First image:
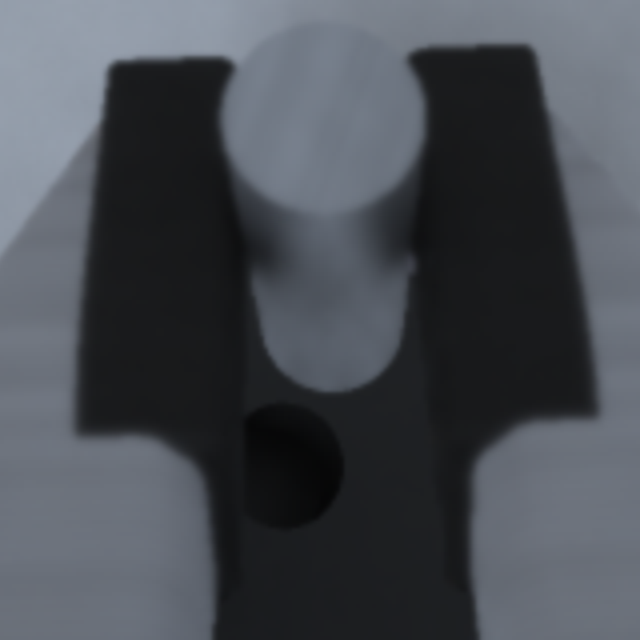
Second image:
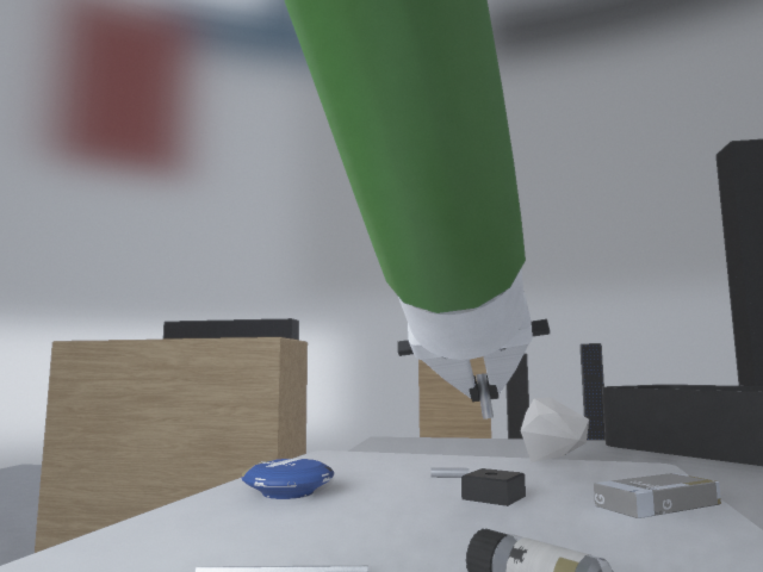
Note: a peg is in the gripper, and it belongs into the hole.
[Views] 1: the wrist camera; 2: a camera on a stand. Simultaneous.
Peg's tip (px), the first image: [332, 319]
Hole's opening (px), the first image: [283, 465]
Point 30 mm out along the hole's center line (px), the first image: [335, 399]
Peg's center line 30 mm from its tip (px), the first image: [323, 124]
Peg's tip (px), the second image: [488, 418]
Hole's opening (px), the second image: [491, 473]
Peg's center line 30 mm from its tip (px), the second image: [481, 375]
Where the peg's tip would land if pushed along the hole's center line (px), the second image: [490, 472]
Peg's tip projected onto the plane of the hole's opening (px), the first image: [269, 420]
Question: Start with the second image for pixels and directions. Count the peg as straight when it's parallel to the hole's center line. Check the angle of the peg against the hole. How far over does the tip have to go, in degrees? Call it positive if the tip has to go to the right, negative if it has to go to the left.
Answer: -8°
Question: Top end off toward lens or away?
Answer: away
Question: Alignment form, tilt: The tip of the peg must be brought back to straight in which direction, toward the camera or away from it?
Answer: The tip must be brought back 3° away from the camera.
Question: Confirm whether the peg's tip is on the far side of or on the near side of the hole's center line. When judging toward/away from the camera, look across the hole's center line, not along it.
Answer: Far side
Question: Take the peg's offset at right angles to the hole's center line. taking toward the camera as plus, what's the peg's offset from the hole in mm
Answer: -3.1 mm
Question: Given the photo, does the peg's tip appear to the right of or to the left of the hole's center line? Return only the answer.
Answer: Left
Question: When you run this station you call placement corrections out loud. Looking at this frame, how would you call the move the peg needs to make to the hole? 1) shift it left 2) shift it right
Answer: 2
